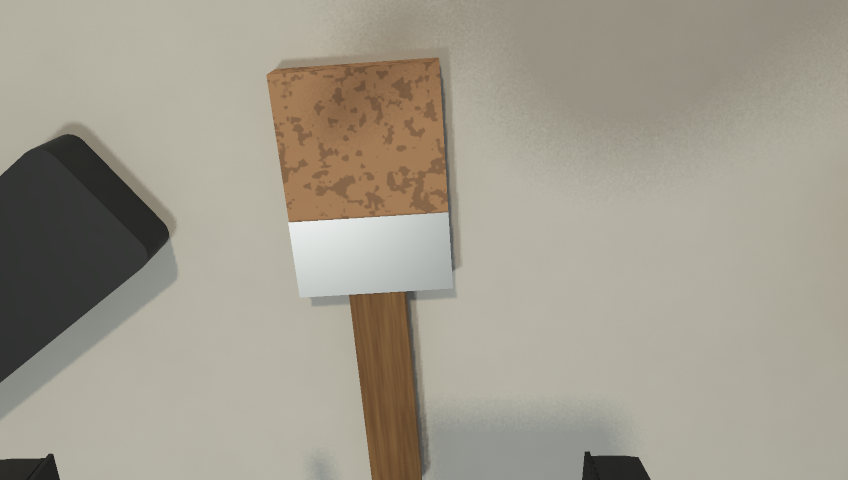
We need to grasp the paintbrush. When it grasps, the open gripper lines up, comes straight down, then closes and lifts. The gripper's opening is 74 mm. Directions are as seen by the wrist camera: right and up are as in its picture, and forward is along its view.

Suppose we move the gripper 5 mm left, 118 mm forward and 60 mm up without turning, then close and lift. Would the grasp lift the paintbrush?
Yes.
